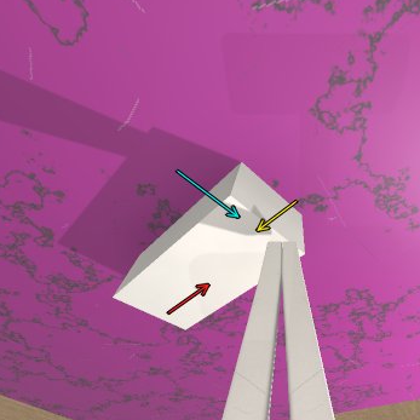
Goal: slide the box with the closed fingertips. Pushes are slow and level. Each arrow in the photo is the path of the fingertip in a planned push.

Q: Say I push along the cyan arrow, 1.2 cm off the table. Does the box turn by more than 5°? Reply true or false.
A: true
